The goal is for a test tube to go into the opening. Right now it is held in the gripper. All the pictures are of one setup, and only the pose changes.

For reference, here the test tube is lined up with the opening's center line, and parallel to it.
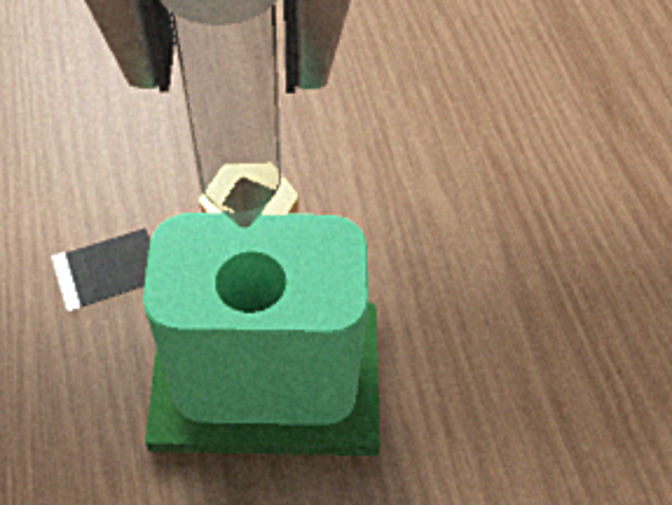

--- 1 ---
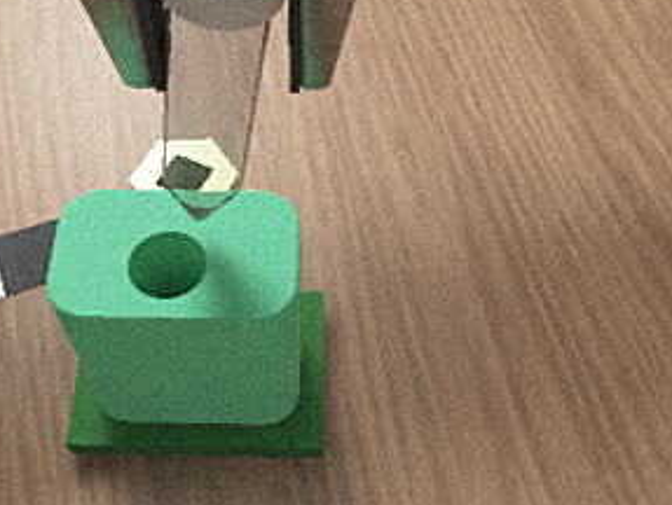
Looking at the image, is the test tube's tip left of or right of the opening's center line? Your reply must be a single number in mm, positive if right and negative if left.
+9.2
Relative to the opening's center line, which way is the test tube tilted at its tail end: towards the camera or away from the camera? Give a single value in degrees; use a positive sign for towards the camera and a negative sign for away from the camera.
+4
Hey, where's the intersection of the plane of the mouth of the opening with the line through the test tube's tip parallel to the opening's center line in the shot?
(201, 228)
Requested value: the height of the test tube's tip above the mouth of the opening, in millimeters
5.9 mm

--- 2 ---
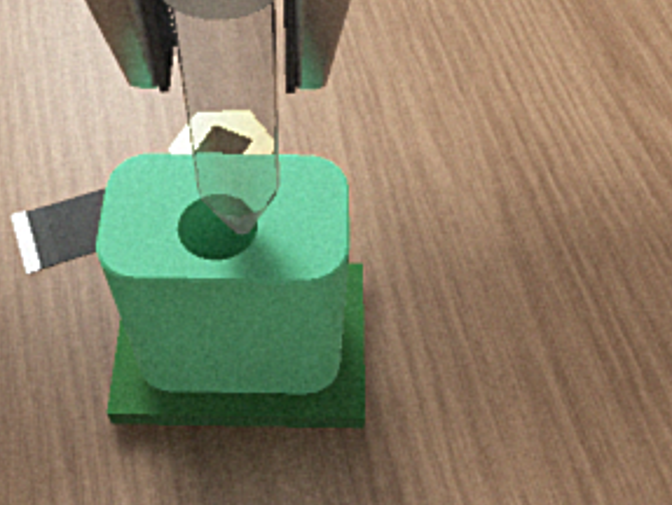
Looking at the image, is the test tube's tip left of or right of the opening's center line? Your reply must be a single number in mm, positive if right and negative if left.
+5.4
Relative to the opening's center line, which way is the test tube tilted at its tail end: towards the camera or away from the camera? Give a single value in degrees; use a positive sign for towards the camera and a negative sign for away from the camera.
-2
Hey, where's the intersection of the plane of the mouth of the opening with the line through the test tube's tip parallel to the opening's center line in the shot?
(242, 227)
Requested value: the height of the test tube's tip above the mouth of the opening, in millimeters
0.2 mm
